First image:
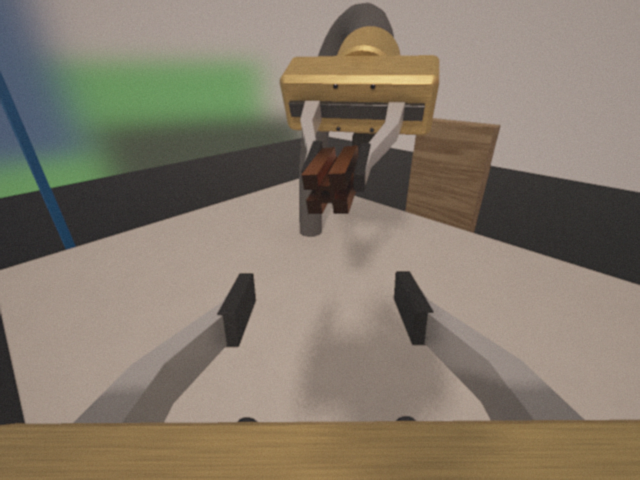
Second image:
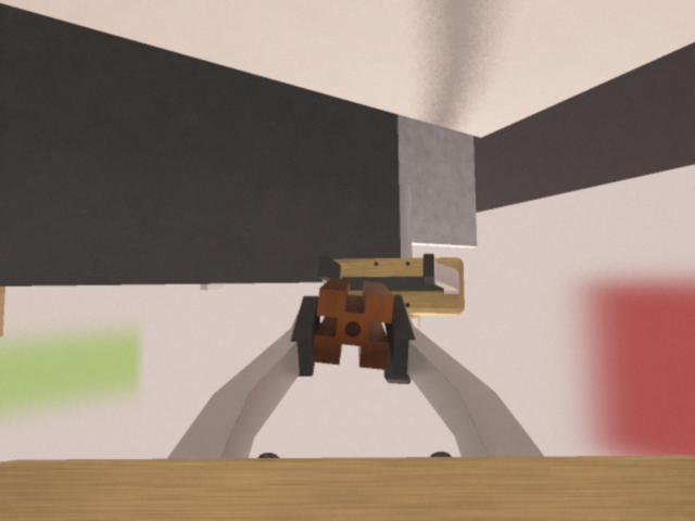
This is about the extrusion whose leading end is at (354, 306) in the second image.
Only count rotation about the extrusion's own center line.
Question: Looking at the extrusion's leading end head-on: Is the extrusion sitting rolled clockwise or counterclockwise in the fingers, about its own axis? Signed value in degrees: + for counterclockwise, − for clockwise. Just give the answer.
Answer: +7
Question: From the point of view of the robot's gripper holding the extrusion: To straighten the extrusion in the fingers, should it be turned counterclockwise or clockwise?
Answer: counterclockwise
